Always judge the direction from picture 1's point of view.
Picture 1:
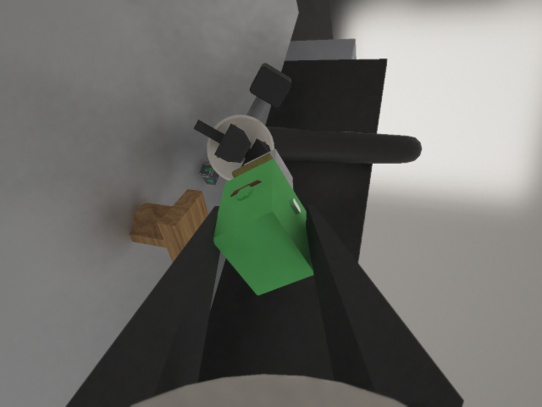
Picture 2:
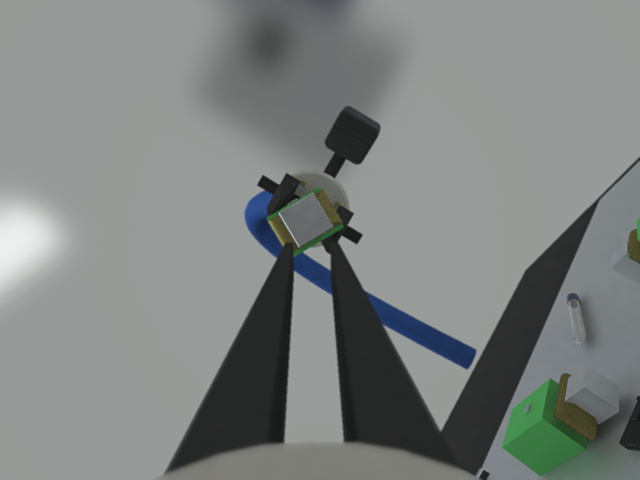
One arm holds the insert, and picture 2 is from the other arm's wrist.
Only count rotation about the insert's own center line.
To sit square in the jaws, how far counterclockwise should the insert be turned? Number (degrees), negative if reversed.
-28.8
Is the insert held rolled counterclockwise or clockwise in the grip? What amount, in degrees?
counterclockwise, 28.8 degrees
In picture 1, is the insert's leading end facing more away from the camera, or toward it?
away
